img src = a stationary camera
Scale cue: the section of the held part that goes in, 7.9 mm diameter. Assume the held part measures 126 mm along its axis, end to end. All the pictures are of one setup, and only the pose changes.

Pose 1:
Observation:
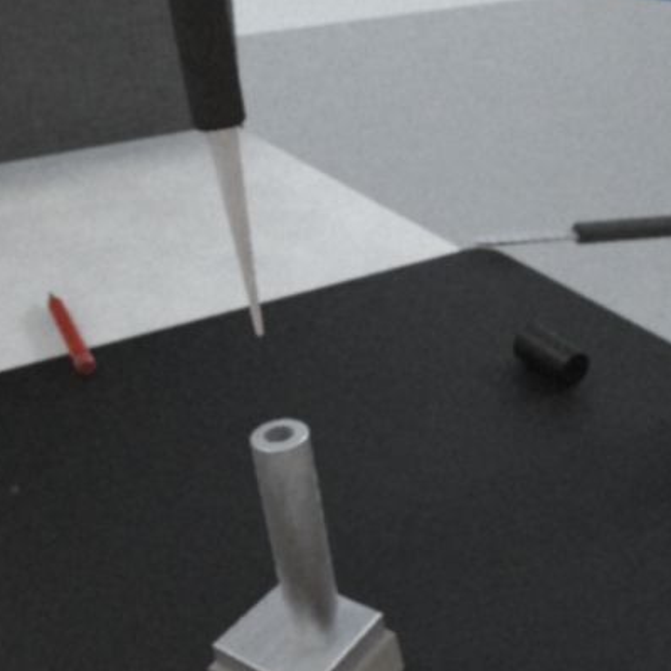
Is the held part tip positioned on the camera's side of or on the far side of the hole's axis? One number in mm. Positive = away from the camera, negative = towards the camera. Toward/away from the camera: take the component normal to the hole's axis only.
0.0
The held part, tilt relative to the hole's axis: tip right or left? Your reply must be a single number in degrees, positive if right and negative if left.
0
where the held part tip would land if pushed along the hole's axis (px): [279, 434]

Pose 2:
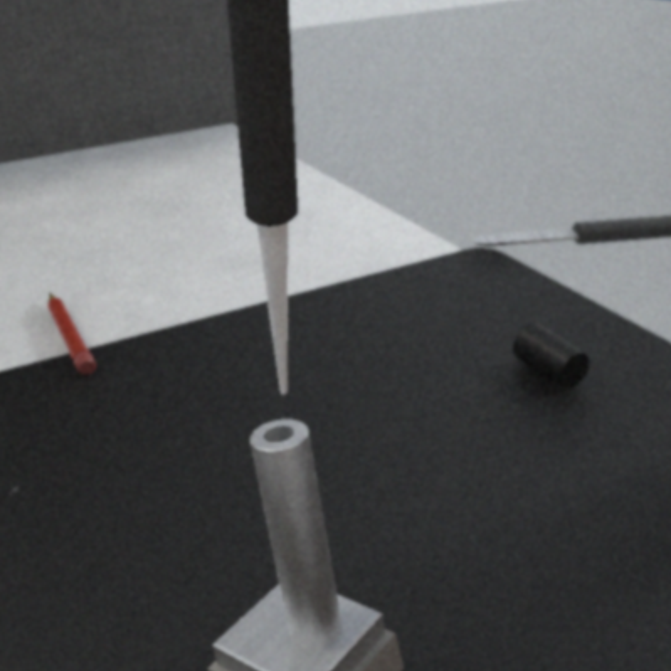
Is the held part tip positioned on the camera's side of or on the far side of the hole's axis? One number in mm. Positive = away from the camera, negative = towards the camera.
4.1
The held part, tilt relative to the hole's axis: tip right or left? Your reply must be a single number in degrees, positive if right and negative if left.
-5
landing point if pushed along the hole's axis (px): [289, 424]
